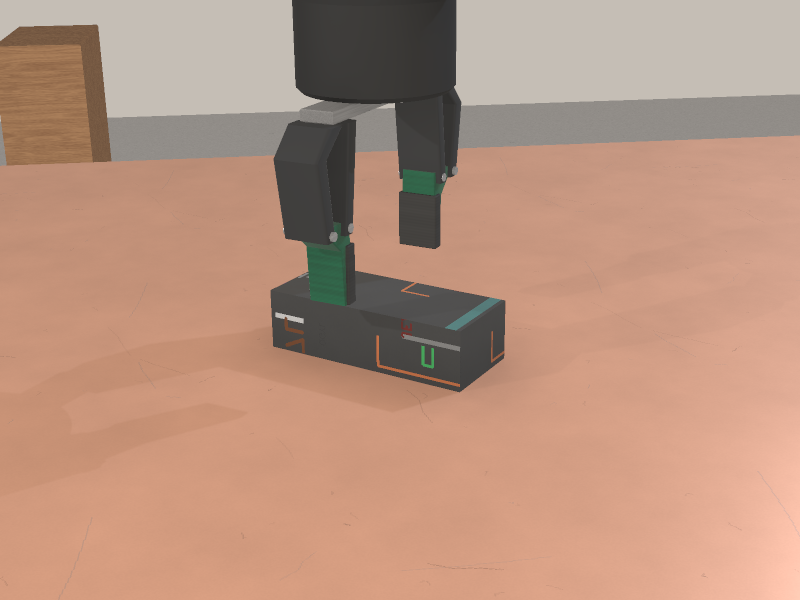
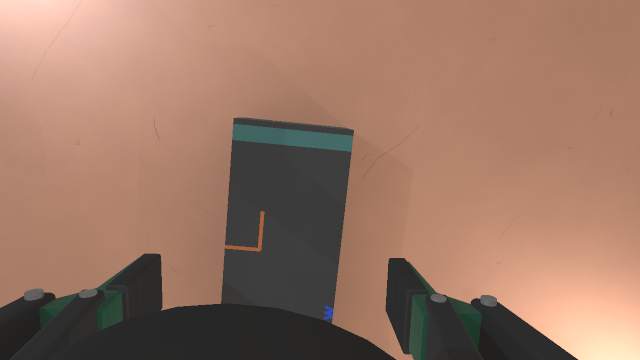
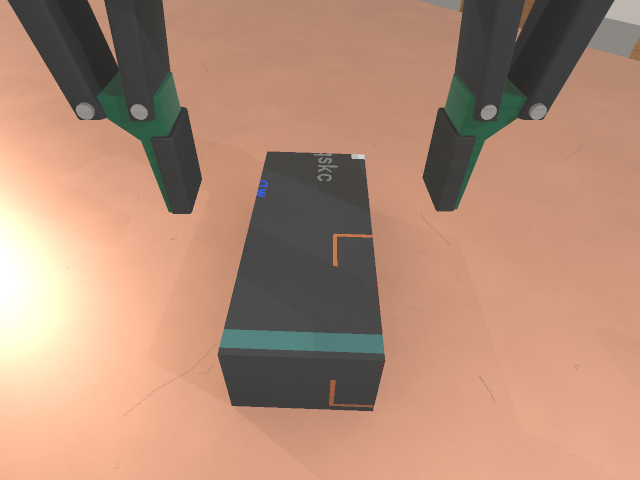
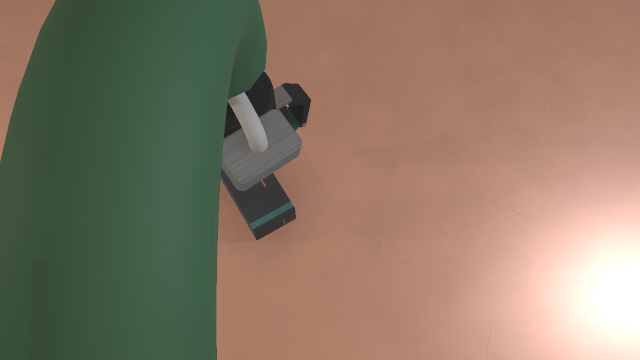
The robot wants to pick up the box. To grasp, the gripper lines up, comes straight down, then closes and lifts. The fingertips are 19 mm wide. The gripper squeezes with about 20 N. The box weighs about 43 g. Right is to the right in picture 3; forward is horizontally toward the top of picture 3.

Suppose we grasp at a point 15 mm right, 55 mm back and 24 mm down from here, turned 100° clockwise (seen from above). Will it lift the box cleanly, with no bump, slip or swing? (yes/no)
no
